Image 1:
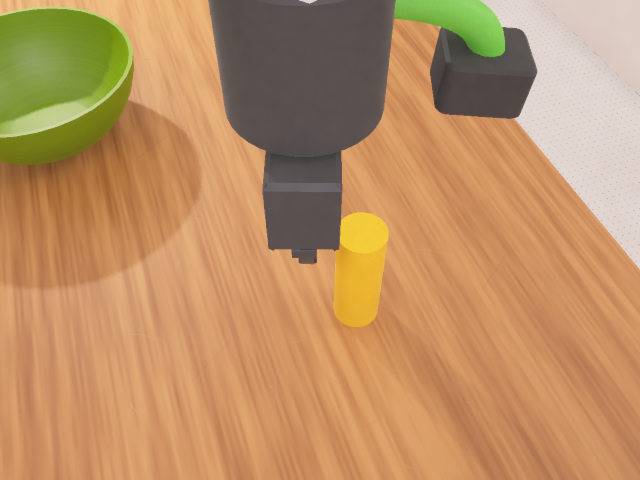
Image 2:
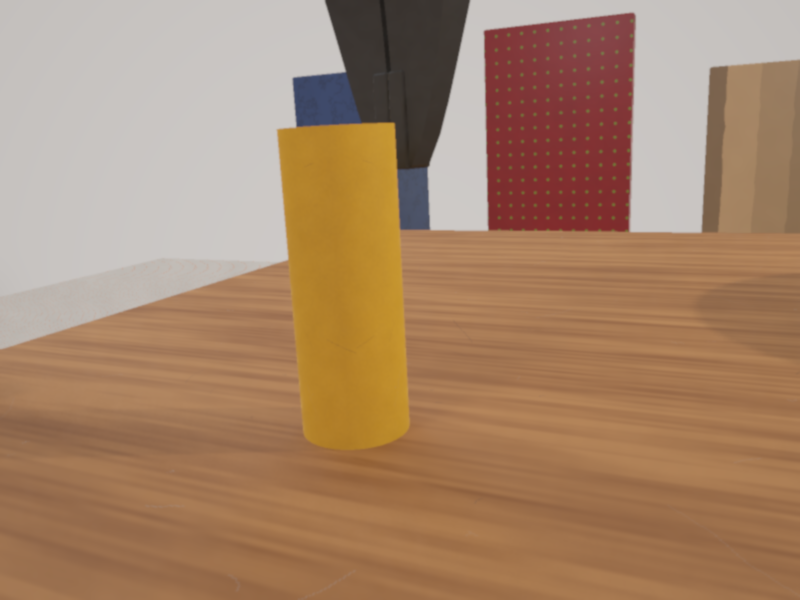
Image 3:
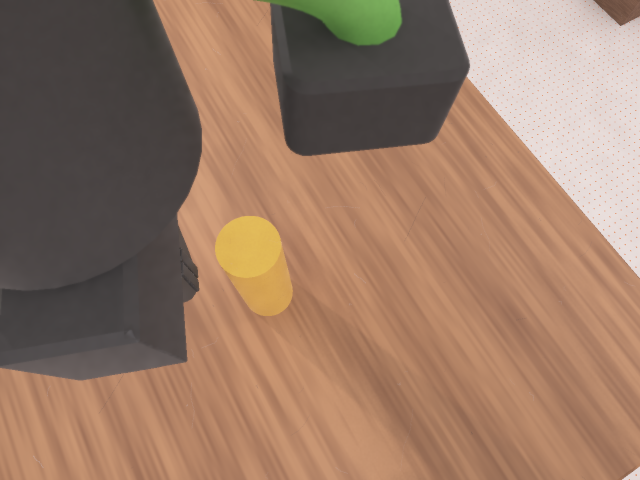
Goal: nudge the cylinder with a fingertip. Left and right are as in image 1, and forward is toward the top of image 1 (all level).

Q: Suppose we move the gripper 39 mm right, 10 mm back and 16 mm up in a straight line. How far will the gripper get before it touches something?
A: About 13 mm
